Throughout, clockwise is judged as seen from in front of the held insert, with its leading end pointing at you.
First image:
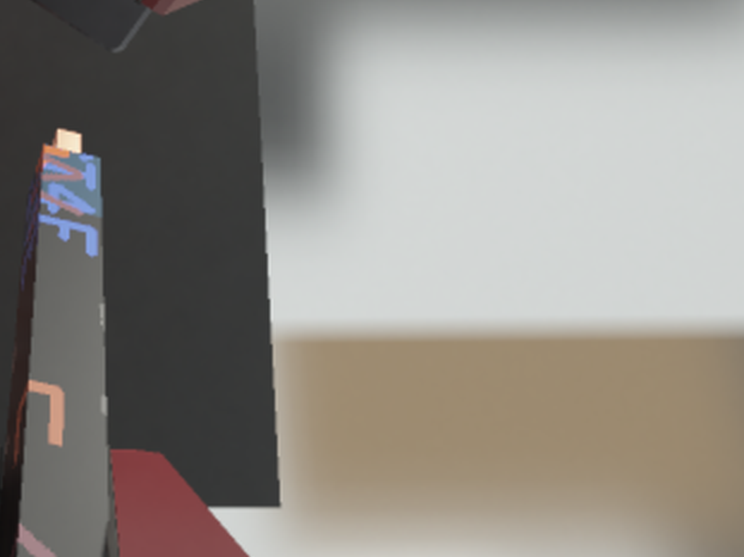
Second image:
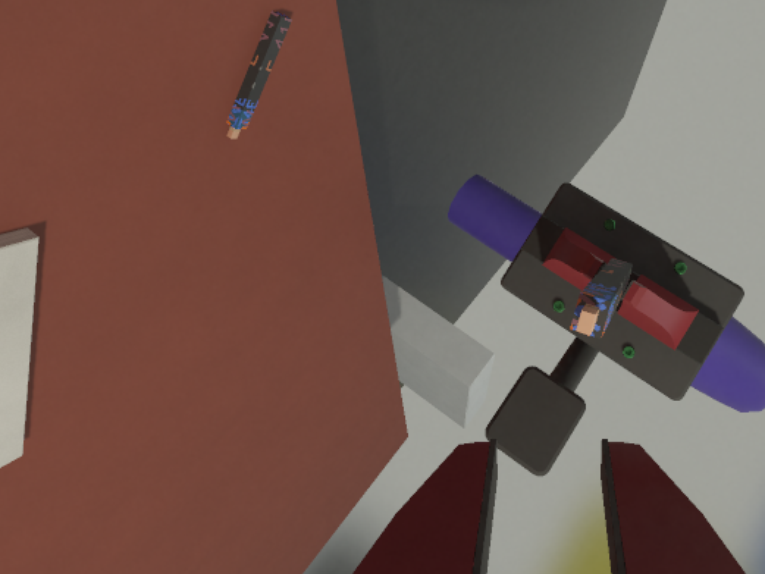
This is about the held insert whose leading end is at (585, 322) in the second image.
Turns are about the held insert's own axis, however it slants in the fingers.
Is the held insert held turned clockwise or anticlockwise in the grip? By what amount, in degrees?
anticlockwise, 15 deg

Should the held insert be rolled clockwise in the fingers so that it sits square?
yes

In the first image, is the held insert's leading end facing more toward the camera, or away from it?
away
